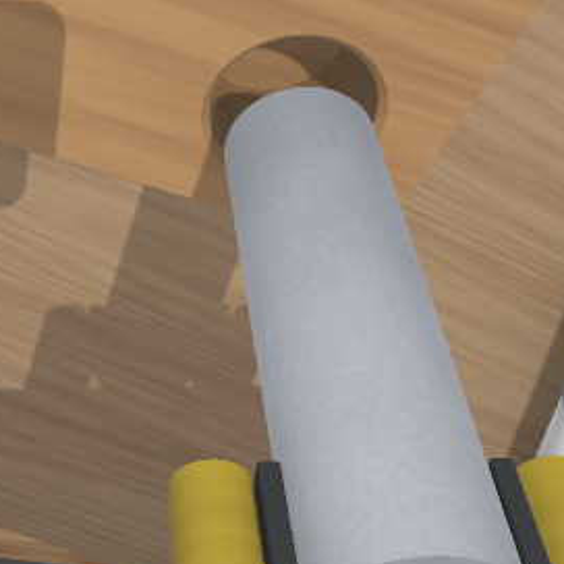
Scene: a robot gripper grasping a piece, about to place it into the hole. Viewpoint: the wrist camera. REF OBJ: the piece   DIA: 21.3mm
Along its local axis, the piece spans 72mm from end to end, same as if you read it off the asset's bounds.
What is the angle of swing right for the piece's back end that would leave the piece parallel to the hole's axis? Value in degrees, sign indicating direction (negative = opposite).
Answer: +0.1

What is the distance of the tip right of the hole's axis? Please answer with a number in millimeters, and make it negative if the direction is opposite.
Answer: -0.6

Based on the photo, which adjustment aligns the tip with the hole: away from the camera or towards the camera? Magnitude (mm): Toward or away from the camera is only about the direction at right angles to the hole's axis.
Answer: 1.2 mm towards

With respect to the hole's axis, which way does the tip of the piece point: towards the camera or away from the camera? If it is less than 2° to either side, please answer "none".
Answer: none

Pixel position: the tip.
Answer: (299, 148)

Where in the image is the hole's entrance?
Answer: (294, 113)

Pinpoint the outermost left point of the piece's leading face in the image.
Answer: (226, 166)

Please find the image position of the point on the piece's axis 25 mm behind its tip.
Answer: (329, 271)

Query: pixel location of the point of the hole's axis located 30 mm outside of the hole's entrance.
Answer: (330, 254)

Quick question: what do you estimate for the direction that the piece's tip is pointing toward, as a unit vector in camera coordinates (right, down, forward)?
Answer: [-0.01, -0.58, 0.81]

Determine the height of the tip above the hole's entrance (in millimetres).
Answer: 6.6

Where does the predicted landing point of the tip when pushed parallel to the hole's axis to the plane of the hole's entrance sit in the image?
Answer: (292, 121)

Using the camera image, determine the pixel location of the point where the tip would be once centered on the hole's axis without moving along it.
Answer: (301, 141)
